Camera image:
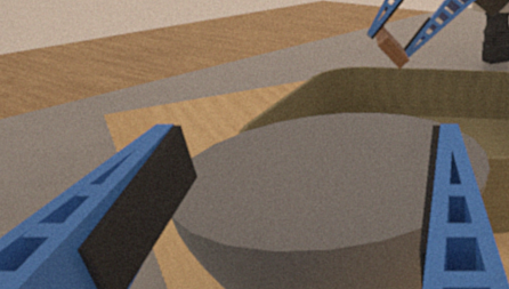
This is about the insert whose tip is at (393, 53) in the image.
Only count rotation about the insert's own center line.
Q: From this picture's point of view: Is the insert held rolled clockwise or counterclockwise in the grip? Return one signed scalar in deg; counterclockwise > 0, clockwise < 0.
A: -9
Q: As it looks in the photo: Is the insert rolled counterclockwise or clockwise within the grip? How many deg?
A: 9° clockwise
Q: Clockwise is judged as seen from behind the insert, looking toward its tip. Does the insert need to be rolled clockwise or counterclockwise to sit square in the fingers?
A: clockwise
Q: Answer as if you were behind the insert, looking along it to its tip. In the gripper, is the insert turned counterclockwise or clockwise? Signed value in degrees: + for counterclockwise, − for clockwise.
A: 9
